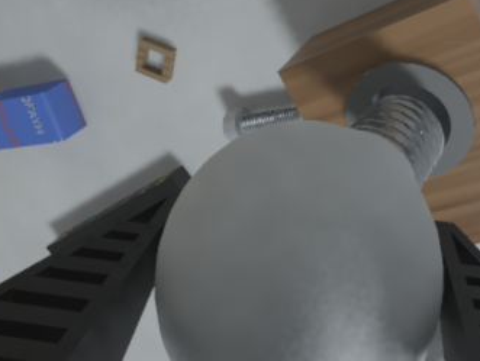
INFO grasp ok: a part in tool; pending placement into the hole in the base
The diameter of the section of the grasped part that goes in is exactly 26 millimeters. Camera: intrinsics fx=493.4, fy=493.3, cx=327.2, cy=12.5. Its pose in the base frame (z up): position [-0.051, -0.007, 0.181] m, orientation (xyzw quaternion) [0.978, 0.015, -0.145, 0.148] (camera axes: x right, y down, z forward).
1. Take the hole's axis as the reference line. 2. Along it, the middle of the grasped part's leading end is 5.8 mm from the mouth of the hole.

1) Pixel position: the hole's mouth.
x=407, y=123

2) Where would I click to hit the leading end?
x=405, y=131

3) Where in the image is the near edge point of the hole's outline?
x=418, y=86

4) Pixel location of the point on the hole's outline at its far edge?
x=397, y=157

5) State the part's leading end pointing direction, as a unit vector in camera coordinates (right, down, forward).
[0.49, -0.25, 0.83]

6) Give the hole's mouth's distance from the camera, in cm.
16.3 cm

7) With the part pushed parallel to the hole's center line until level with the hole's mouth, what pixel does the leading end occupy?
x=407, y=122

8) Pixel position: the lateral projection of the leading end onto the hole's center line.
x=404, y=132

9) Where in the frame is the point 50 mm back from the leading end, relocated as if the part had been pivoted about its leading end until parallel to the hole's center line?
x=371, y=249

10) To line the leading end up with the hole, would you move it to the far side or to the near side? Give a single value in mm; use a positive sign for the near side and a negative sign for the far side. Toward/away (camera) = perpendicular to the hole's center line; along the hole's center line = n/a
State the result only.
-0.2

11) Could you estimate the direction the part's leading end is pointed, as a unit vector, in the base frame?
[0.22, -0.01, -0.98]

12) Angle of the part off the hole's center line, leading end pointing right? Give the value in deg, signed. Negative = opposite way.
13

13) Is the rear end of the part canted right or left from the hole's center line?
Left

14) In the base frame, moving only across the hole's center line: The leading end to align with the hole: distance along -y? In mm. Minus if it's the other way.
0.2
